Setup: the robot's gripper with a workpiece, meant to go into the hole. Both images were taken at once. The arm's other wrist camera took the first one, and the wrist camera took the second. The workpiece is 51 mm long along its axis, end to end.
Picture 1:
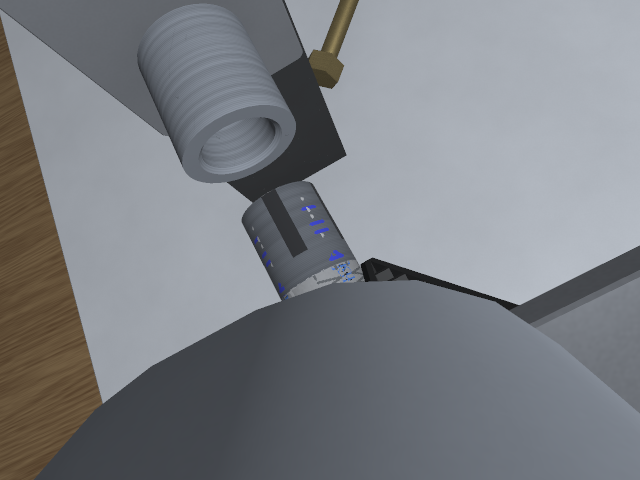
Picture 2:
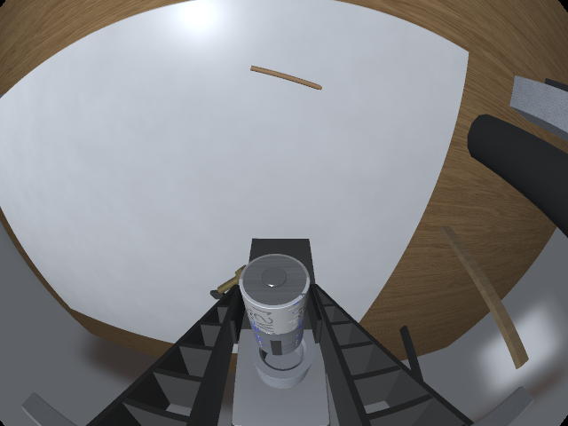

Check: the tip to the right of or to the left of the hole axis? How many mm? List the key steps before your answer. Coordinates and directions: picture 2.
Tip at (278, 333), hole at (282, 349)
Gap along the axis ≈ 24.0 mm
Pushed straight in, it lands at (279, 347)
Its miss has a component of 3.7 px to the left
Scale that way ≈ 1.6 px/mm
Offset = 3.7 / 1.6 = 2.3 mm
So: left, 2.3 mm
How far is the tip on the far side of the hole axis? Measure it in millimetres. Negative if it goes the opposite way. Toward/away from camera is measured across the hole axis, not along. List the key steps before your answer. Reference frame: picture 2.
Picture 2: tip at (278, 333), hole at (282, 349)
Picture 1: tip at (278, 204), hole at (241, 147)
Let g be the gap along the axis, d the offset away from picture 2's camera, and s the offset to the right in picture 2
s ≈ -2.3 mm
In picture 2 it looks 8.6 mm out along the axis: 0.32 g + 0.95 d + 0.02 s = 8.6
In picture 1 it looks 20.9 mm out along the axis: 0.86 g + 0.51 d + 0.08 s = 20.9
Solving: g = 23.9 mm, d = 1.1 mm
So: +1.1
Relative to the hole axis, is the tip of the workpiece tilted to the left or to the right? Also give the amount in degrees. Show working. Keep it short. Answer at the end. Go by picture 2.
Tip at (278, 333)
50 mm back along its center line: (274, 278)
If it were straight, that would be at (277, 279)
The difference has a component of 3.5 px to the left
At about 2.76 px/mm, that's 3.5 / 2.76 = 1.3 mm
Its tail end leans asin(1.3 / 50) = 1° that way, so its tip points to the right
So: right, 1°
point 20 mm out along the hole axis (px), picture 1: (265, 196)
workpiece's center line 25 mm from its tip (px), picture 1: (314, 271)
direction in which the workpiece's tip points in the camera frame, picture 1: [-0.47, -0.84, 0.26]
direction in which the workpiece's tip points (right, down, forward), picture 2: [0.02, 0.82, 0.56]
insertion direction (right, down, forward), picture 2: [0.00, 0.81, 0.58]
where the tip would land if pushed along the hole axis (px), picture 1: (248, 145)
